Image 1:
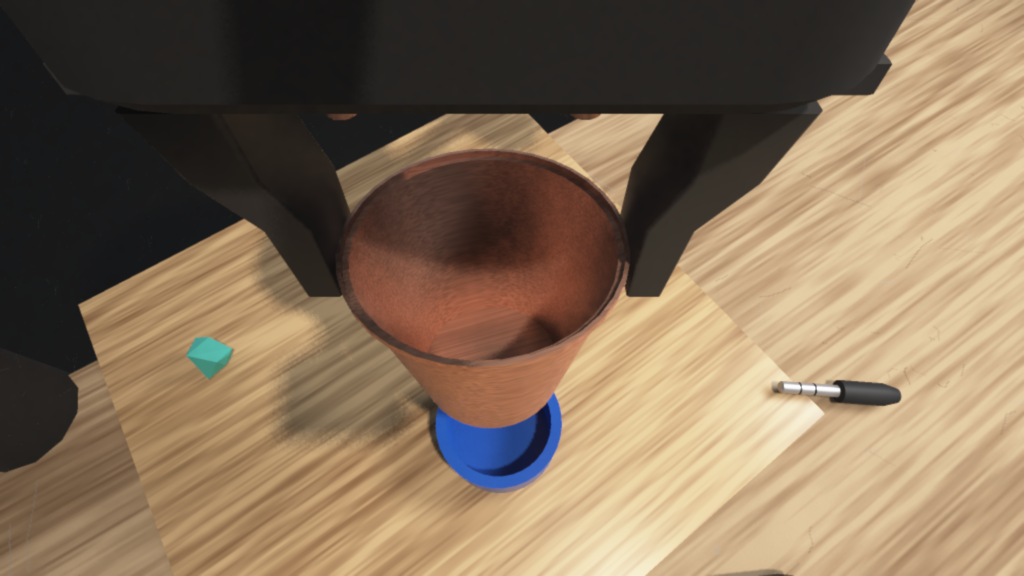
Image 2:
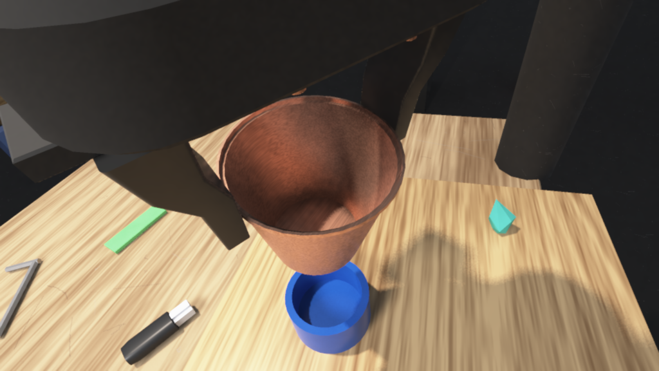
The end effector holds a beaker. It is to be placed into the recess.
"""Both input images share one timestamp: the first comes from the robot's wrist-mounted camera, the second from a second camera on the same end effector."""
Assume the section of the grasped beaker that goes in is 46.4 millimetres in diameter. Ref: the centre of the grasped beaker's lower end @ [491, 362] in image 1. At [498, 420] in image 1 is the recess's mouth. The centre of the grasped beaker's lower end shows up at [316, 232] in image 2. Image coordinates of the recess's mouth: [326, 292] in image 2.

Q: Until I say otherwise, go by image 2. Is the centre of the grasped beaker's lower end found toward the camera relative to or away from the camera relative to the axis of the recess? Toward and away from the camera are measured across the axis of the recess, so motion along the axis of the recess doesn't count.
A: toward
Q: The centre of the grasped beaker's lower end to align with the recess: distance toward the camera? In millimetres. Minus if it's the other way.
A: -5.4
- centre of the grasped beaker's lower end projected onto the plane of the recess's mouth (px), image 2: [331, 298]
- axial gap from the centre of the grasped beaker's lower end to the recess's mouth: 70.0 mm
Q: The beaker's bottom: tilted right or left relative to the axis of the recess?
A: left
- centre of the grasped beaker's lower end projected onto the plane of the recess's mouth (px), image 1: [499, 407]
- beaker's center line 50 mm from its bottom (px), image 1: [485, 266]
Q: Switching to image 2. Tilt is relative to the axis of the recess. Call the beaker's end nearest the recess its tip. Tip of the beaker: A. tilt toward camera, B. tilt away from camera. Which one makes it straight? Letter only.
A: A
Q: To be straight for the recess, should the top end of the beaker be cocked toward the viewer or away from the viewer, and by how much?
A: Away from the viewer, 11°
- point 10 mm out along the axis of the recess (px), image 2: [324, 284]
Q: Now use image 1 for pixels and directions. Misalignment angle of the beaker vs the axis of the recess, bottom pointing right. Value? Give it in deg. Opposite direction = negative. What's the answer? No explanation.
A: -1
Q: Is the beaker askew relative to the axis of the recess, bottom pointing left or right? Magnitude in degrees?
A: left, 1°
